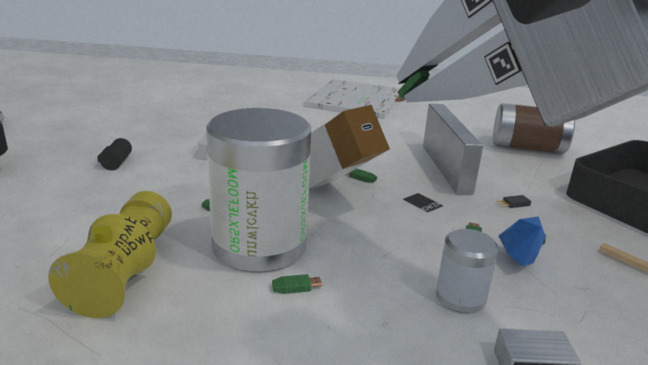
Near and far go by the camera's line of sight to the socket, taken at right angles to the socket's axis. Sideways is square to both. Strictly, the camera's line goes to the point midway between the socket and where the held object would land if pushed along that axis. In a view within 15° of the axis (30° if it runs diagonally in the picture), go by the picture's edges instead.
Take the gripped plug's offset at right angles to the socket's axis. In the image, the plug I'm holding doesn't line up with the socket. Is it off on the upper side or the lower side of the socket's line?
upper
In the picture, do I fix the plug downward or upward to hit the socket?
Fix it downward in the picture.
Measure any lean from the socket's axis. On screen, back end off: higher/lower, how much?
Higher, 11°
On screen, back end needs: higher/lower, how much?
Lower, 11°
